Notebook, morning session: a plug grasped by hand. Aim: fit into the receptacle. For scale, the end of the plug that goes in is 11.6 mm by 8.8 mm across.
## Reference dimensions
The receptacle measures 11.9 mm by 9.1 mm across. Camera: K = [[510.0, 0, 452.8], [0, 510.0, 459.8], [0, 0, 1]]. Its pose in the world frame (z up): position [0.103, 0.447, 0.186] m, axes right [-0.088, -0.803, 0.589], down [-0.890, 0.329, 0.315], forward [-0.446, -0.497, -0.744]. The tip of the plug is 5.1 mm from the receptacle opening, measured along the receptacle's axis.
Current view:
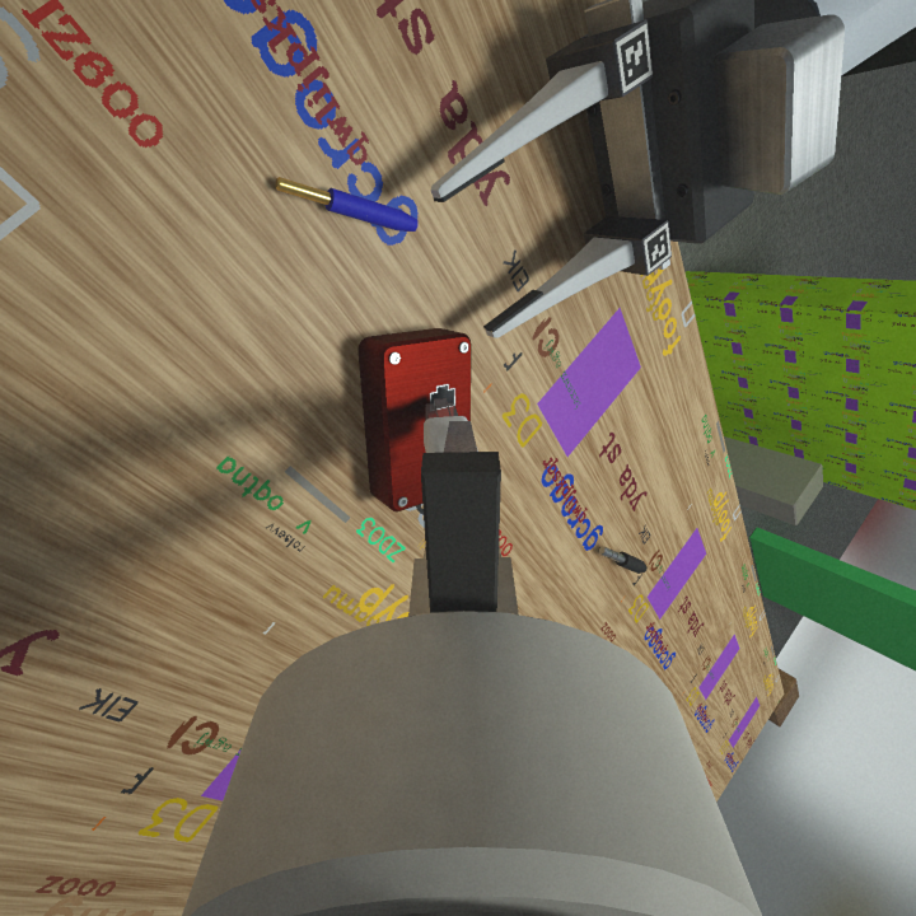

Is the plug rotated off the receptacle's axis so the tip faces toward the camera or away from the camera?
Away
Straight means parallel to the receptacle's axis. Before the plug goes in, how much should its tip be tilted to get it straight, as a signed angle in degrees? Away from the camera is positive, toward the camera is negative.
-16°
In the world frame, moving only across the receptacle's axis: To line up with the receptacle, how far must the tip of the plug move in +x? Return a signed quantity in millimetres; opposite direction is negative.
1.7
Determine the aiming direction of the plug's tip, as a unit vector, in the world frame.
[0.21, -0.45, -0.87]
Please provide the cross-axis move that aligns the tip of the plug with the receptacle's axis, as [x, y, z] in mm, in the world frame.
[1.7, -5.4, 0.0]
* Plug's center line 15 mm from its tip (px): [445, 431]
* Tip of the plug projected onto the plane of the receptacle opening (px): [432, 407]
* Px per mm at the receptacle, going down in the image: 2.4
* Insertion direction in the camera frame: [-0.59, -0.31, 0.74]
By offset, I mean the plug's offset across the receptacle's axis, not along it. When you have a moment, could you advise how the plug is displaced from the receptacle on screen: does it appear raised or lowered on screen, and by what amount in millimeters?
Lowered, 4.5 mm
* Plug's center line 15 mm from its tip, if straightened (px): [461, 419]
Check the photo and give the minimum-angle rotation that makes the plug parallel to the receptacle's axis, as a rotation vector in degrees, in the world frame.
[27, 13, 0]
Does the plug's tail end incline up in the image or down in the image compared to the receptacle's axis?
Down
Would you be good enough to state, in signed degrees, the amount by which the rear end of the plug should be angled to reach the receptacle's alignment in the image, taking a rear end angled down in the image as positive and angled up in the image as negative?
-25°
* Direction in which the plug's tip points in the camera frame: [-0.17, -0.61, 0.78]
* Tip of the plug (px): [439, 410]
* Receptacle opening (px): [442, 399]
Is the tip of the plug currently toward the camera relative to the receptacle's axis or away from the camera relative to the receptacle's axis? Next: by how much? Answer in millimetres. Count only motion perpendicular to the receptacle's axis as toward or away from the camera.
Toward, 3.5 mm
